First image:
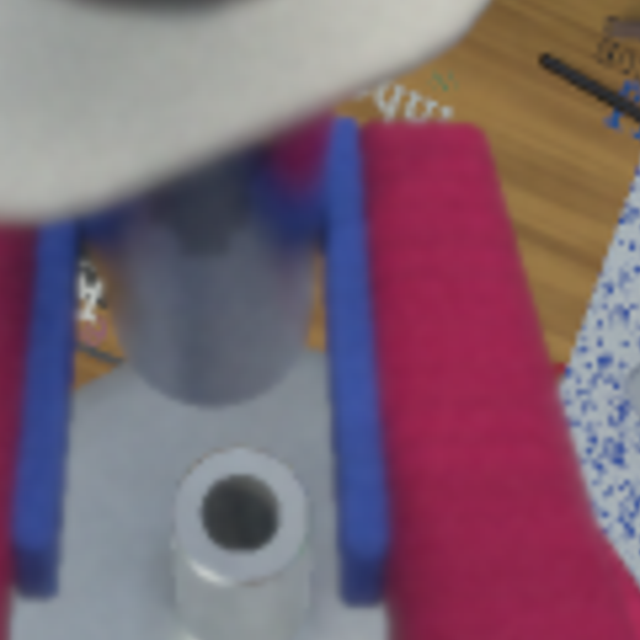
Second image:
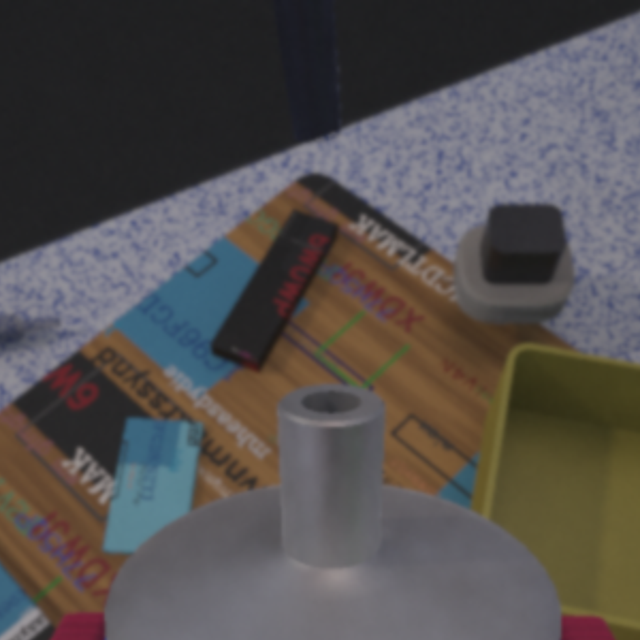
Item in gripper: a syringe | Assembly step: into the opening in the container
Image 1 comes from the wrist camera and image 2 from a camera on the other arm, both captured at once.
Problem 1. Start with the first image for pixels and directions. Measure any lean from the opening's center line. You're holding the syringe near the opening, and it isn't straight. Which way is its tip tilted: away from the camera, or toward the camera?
away
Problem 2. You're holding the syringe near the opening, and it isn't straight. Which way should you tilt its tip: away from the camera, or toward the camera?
toward
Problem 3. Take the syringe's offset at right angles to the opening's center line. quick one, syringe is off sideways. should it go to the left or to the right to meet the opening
to the right
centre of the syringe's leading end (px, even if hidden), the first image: (218, 369)
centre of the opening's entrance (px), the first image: (240, 513)
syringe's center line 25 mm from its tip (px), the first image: (209, 281)
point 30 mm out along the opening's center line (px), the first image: (236, 336)
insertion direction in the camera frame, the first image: [0.05, 0.66, 0.75]
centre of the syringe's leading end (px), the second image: (318, 135)
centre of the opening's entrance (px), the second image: (331, 401)
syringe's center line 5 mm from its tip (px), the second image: (311, 73)
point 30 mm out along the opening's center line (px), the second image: (331, 73)
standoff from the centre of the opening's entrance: 25 mm
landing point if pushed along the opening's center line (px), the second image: (319, 399)
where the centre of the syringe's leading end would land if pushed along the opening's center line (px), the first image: (224, 513)
